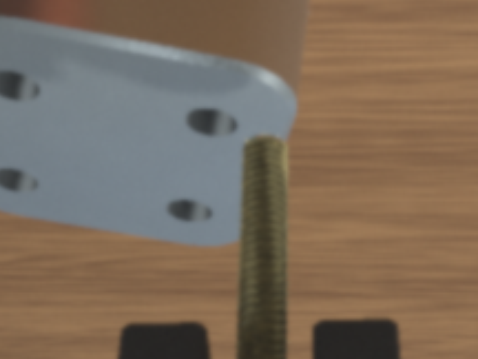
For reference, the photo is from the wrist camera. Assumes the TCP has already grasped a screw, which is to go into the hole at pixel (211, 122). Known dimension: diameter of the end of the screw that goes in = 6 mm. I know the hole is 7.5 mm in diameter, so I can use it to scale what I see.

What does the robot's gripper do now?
Swing the screw's rear end 5° to the left and 6° away from the viewer, pivoting on its tip. Shift the screw 7.7 mm to the left and 11.1 mm away from the viewer. Then slide it straight in.
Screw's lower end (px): (265, 146)
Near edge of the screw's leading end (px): (267, 133)
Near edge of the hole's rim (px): (213, 108)
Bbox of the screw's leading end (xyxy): [243, 133, 287, 160]
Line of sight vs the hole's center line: 59°
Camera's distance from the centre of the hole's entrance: 15.9 cm
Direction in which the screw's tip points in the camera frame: [-0.02, -0.70, 0.71]
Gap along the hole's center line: 9.1 mm
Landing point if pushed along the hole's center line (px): (273, 88)
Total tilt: 8°
